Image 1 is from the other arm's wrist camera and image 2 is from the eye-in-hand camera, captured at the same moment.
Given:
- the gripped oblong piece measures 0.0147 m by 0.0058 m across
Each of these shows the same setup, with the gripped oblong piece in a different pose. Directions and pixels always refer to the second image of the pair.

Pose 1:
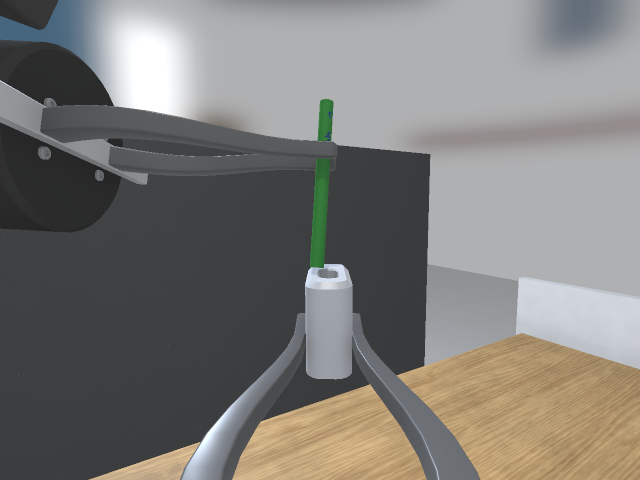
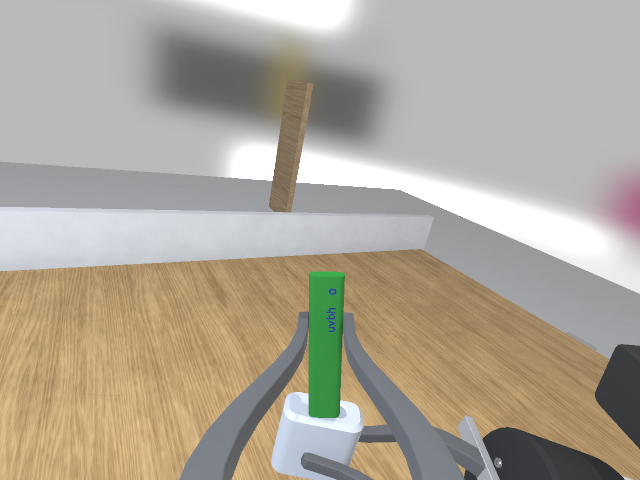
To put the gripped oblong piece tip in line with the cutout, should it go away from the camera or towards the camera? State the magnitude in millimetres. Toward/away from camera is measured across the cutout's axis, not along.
Away, 5 mm

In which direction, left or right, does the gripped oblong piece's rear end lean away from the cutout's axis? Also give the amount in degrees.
Left, 12°

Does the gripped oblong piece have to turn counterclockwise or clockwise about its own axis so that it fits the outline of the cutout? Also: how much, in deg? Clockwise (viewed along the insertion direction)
0°

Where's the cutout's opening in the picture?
(329, 408)

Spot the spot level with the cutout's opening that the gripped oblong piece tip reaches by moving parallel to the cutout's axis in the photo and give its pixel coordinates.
(323, 415)

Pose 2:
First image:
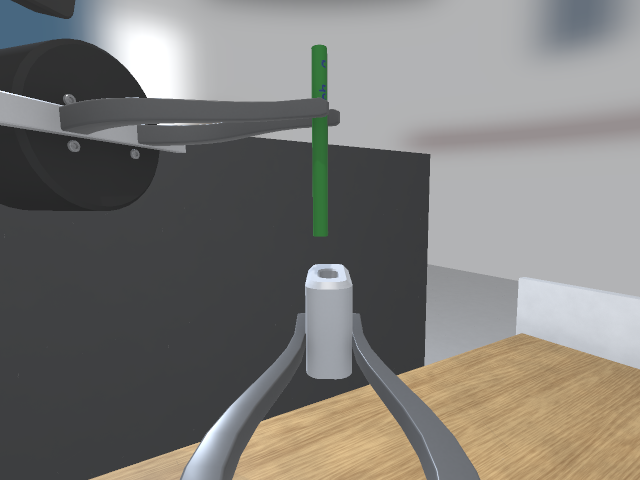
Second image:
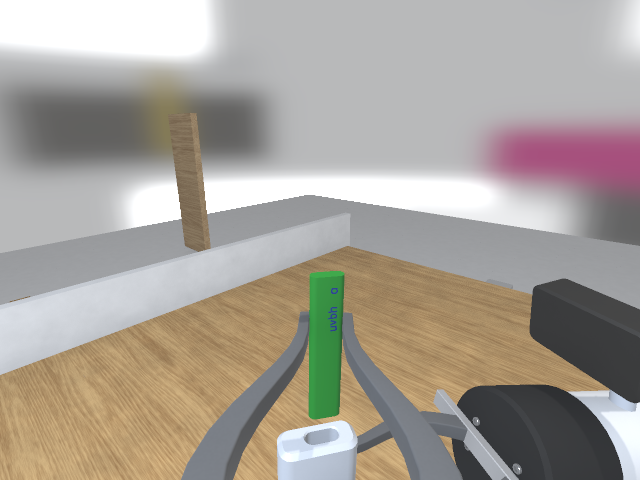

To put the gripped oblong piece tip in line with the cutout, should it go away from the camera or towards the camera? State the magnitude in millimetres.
Away, 3 mm

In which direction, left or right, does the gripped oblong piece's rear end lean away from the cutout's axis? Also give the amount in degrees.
0°

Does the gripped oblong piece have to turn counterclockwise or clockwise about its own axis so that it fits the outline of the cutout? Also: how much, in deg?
Counterclockwise, 1°

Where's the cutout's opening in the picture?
(322, 435)

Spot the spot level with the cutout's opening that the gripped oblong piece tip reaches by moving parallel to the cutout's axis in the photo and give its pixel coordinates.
(323, 440)

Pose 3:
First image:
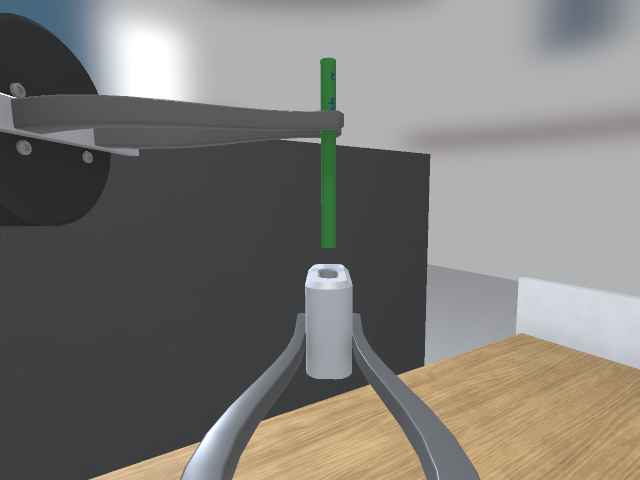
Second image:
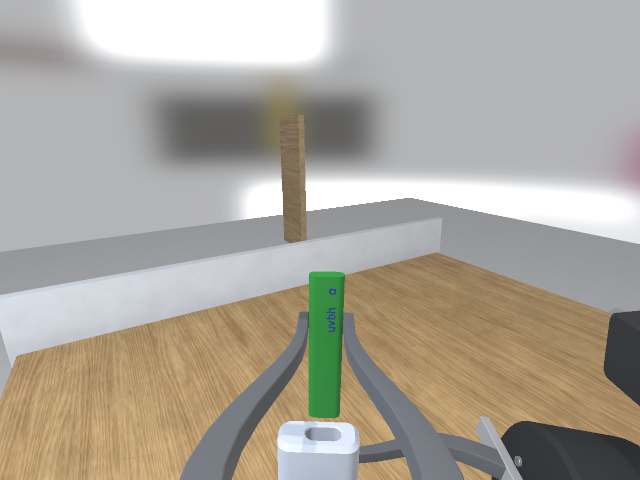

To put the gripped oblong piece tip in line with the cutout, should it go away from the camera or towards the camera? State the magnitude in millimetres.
0 mm

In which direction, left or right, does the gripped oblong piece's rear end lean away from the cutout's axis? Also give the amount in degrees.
0°

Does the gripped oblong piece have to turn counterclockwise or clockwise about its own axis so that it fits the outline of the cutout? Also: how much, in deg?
0°

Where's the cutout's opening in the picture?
(323, 432)

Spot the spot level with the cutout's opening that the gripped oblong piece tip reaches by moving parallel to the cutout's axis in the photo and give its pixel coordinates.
(323, 432)
